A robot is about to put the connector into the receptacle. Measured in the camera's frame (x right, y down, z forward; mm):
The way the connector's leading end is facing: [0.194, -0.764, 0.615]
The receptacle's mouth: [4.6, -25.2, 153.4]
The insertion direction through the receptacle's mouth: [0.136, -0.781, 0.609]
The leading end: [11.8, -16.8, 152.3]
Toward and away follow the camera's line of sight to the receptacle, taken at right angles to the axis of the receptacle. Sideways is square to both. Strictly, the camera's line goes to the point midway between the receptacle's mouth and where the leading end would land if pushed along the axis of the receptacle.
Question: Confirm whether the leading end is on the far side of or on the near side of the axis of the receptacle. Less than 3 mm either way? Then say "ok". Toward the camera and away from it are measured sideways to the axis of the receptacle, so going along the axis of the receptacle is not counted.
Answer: Far side
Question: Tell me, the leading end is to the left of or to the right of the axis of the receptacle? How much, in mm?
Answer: Right, 8.4 mm
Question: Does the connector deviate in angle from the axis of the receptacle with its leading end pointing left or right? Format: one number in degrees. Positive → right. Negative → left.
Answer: +3
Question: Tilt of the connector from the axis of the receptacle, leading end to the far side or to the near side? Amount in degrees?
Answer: Far side, 1 degree
